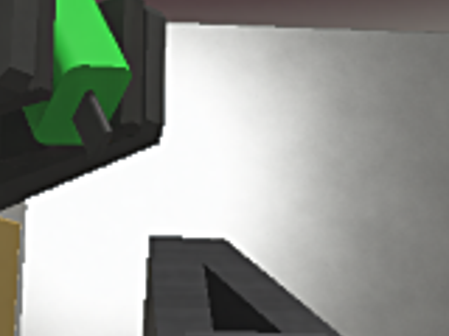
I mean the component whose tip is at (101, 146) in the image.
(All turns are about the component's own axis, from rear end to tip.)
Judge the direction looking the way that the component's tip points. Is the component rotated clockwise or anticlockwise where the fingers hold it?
Clockwise
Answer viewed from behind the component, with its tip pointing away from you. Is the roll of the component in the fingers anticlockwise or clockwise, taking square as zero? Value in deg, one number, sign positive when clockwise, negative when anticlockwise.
19
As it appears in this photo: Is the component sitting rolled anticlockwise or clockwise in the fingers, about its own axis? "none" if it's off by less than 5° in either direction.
Anticlockwise
